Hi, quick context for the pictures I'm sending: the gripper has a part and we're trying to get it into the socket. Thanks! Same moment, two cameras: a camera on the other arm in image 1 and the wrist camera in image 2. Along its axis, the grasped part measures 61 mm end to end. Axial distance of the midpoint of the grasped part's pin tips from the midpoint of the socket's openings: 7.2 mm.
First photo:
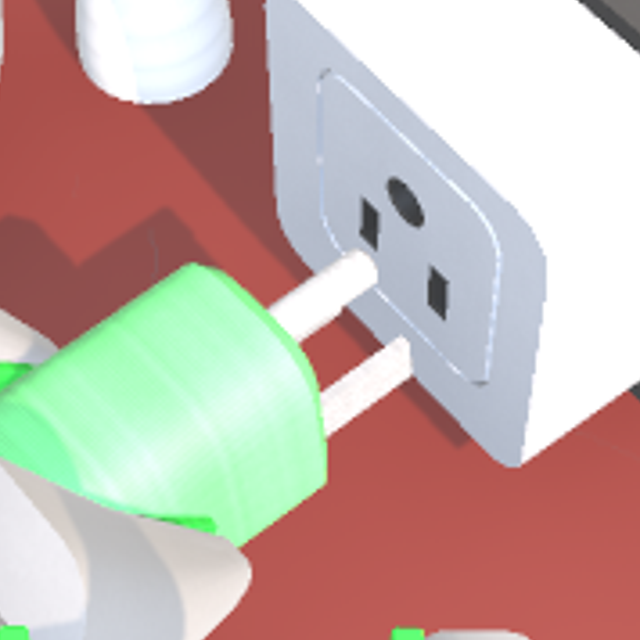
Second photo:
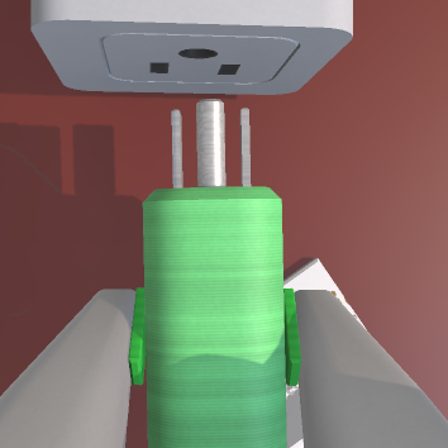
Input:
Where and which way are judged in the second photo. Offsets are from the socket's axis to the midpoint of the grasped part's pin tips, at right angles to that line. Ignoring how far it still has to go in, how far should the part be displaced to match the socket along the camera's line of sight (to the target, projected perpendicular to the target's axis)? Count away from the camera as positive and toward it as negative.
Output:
-3 mm

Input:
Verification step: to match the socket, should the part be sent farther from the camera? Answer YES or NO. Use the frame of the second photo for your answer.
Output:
NO

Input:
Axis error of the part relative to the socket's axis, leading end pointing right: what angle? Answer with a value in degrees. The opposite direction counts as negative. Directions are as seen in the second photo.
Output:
-1

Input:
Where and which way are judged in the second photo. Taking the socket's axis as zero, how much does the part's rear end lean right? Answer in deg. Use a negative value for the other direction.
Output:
1

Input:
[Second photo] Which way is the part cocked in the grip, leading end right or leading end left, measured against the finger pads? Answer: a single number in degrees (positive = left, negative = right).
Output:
1

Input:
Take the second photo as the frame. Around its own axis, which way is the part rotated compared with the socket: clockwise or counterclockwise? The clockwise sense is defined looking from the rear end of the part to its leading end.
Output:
Counterclockwise

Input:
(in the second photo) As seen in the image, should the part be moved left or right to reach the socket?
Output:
Left

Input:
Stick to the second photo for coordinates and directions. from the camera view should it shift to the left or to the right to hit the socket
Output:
to the left

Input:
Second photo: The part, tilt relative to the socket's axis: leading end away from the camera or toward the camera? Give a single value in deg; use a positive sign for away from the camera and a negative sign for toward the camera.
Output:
-1
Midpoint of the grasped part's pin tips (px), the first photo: (370, 295)
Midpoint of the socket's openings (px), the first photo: (404, 233)
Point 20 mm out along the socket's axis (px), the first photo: (266, 324)
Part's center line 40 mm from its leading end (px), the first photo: (93, 492)
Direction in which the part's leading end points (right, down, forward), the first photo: [0.79, -0.56, 0.25]
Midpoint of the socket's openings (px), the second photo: (195, 62)
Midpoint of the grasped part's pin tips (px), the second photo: (210, 106)
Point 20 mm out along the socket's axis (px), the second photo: (195, 176)
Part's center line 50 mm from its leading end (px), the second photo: (216, 384)
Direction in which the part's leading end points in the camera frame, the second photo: [-0.02, -1.00, 0.00]
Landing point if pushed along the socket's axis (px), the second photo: (210, 66)
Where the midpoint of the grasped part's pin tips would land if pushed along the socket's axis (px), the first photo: (418, 262)

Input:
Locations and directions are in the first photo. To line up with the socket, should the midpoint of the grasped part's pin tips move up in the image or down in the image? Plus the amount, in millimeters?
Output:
Up, 4 mm

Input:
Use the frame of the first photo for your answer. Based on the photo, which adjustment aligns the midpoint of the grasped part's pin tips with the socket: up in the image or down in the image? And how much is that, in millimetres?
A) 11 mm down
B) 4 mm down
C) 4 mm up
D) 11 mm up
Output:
C
